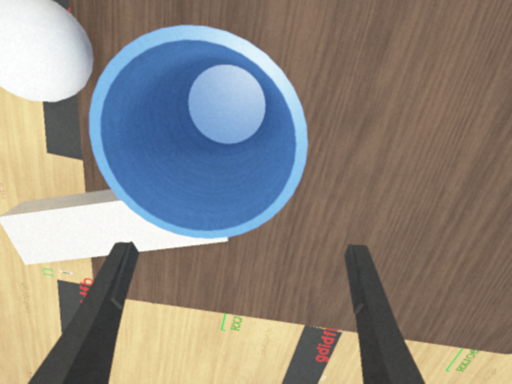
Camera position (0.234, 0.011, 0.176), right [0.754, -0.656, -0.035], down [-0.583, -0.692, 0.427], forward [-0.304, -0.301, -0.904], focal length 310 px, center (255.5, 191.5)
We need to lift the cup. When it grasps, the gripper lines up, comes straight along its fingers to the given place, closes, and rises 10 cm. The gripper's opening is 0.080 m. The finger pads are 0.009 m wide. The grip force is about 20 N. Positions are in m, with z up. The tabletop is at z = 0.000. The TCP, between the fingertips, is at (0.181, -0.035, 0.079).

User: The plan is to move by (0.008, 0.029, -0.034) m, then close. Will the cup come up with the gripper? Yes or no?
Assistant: Yes

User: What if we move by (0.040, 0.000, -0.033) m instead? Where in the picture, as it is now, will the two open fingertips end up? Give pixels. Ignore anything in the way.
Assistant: (223, 154) and (407, 155)
